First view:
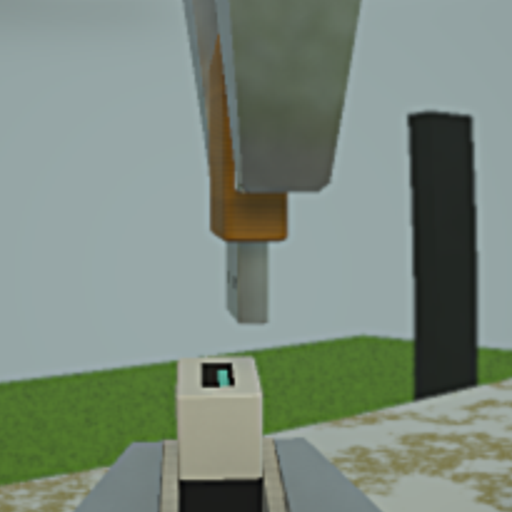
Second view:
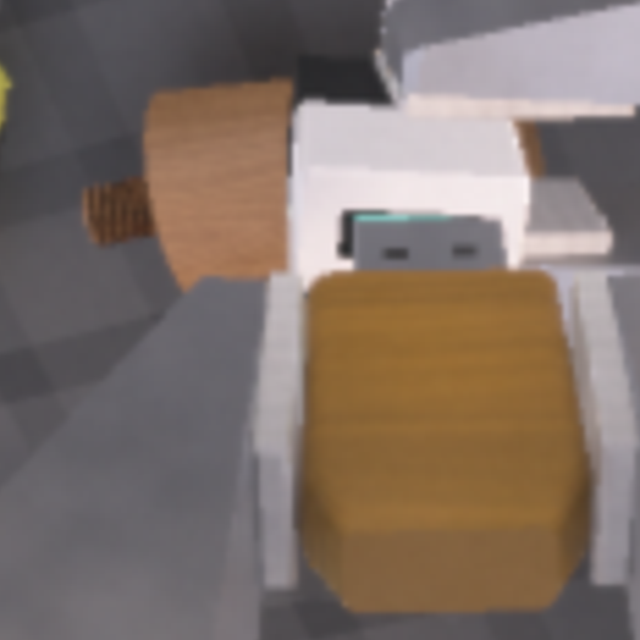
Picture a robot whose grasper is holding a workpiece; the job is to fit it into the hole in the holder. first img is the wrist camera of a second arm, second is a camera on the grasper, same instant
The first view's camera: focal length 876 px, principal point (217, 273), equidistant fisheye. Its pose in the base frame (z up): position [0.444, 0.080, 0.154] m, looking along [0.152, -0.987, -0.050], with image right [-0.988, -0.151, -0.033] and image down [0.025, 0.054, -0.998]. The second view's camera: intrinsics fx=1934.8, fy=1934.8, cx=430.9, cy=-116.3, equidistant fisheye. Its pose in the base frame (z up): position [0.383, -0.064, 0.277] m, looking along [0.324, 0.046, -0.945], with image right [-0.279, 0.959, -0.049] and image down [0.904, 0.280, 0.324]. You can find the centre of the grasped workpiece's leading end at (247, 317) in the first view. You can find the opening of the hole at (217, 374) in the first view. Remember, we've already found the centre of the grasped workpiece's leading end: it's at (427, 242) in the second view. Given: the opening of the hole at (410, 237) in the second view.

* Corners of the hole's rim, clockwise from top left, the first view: (200, 363), (231, 362), (235, 386), (201, 387)
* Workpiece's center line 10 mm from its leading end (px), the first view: (246, 250)
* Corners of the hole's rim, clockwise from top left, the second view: (341, 208), (485, 215), (478, 265), (336, 258)
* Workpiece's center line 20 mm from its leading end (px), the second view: (436, 375)
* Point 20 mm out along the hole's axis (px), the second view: (431, 363)
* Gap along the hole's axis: 8.9 mm
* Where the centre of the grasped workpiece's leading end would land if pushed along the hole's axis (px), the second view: (418, 190)
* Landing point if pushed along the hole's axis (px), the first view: (247, 374)
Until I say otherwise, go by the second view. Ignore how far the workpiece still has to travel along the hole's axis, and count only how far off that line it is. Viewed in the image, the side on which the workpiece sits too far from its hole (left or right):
Right
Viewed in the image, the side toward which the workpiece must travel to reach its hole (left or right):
Left
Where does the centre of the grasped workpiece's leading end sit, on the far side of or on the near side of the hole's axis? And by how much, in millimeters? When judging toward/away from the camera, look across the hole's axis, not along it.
4.4 mm to the near side
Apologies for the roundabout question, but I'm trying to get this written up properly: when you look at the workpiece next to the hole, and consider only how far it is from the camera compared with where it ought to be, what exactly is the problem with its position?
It's too close to the camera
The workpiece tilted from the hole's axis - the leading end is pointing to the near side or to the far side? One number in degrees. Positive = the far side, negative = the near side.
+1
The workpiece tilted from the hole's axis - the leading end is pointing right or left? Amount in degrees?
3° right
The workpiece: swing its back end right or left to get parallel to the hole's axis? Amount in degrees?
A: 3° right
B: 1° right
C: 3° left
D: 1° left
A
